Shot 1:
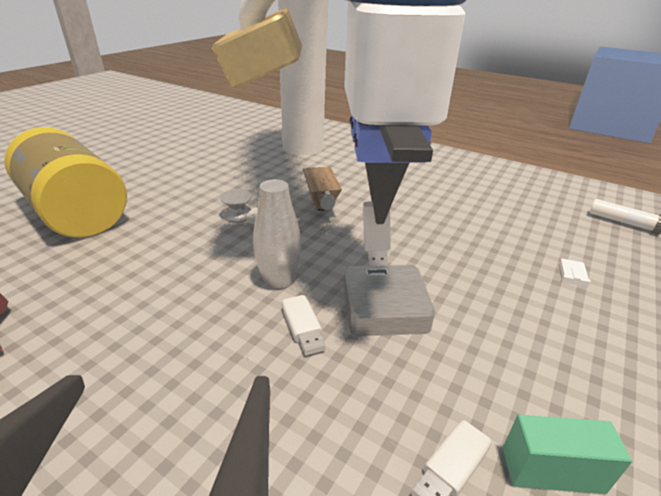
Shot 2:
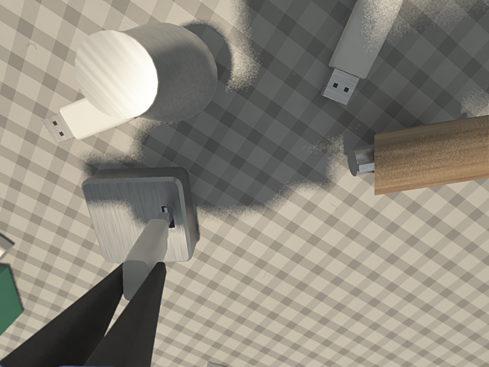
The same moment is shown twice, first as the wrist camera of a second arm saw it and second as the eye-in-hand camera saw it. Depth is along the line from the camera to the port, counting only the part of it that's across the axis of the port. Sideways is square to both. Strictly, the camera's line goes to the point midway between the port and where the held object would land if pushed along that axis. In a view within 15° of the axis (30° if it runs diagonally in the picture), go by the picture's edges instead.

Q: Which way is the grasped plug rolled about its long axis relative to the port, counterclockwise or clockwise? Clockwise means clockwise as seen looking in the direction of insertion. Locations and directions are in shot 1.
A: clockwise
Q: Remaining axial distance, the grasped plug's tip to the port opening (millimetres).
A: 6.2 mm
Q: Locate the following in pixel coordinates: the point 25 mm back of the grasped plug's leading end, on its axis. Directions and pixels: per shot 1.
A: (376, 229)
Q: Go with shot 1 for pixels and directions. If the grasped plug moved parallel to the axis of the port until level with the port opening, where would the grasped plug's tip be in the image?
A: (377, 272)
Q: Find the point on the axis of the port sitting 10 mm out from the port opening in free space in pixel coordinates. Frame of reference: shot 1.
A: (378, 259)
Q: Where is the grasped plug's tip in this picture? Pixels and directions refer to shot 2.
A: (164, 223)
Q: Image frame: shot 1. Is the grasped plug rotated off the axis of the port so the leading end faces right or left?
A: right
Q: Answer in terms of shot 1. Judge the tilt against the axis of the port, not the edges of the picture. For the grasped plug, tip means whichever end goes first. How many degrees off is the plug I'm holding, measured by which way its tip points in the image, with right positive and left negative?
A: 7°
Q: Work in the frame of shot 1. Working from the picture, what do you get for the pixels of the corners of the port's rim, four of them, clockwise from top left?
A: (367, 269), (386, 269), (387, 274), (368, 274)
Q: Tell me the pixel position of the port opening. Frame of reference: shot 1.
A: (377, 272)
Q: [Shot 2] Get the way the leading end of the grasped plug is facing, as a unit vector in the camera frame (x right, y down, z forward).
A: [-0.07, -0.29, 0.95]
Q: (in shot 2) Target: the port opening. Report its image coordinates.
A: (168, 217)
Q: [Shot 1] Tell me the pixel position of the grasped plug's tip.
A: (378, 264)
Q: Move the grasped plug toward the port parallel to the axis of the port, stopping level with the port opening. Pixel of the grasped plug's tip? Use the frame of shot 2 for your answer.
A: (168, 217)
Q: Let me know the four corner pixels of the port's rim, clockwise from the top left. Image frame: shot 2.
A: (161, 206), (171, 205), (175, 227), (165, 228)
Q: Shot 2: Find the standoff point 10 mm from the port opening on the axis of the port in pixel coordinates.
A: (162, 228)
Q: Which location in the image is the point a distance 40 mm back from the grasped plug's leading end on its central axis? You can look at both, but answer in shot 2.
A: (137, 276)
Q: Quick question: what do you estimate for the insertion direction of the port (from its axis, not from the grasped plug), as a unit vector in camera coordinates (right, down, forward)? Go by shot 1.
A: [-0.02, 0.82, 0.57]
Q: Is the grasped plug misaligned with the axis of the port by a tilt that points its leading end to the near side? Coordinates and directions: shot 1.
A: yes
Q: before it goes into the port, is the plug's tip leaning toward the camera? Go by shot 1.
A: yes
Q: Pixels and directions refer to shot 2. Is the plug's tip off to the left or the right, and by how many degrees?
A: The left, 2°
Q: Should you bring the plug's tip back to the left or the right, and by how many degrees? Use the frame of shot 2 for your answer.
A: The right, 2°
